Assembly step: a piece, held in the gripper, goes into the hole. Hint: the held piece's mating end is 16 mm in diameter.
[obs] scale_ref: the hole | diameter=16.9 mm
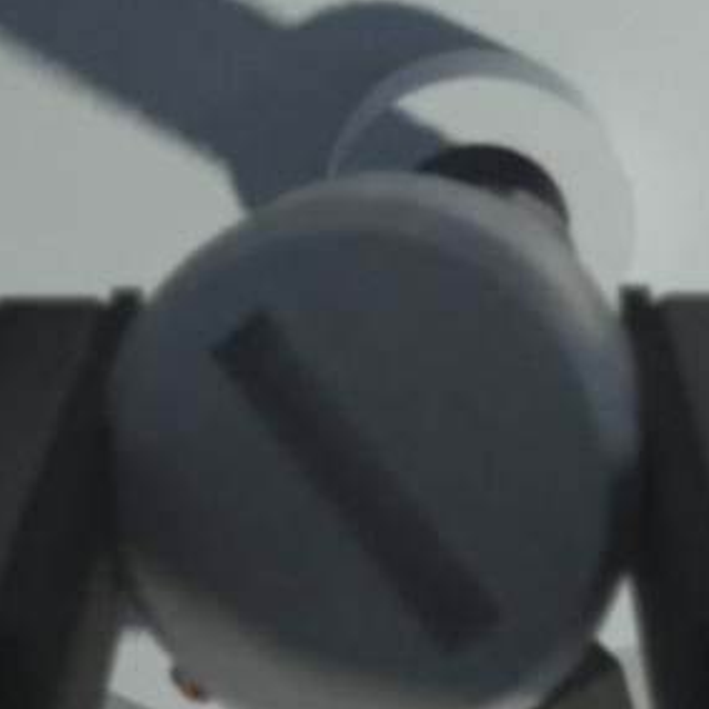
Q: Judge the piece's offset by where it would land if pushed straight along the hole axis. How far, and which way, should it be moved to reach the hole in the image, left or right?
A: 1 mm left

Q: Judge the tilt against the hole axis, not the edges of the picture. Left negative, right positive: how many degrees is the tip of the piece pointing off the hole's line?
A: 7.9°

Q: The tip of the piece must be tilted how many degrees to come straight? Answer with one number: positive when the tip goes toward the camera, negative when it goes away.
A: +13.3°

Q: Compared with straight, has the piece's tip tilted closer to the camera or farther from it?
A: Farther from the camera.

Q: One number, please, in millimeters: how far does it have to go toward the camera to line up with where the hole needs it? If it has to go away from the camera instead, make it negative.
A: +2 mm
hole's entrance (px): (479, 229)
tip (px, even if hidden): (496, 271)
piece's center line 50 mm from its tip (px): (402, 409)
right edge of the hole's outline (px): (570, 220)
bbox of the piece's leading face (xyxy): [417, 190, 575, 351]
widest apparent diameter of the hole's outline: 181 px
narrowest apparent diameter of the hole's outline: 171 px
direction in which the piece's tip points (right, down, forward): [0.17, 0.04, 0.99]
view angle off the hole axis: 21.1°
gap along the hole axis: 5 mm
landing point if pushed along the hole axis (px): (493, 251)
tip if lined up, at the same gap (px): (481, 248)
